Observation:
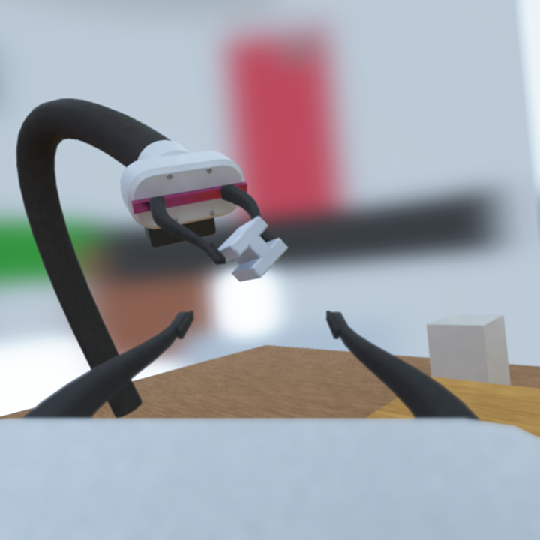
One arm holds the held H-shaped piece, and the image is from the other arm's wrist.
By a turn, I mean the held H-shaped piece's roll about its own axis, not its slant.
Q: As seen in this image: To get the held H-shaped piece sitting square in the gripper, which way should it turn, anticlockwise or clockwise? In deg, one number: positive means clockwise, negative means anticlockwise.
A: 30
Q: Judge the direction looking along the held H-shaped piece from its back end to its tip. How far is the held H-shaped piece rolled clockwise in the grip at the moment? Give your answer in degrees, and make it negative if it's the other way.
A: 30
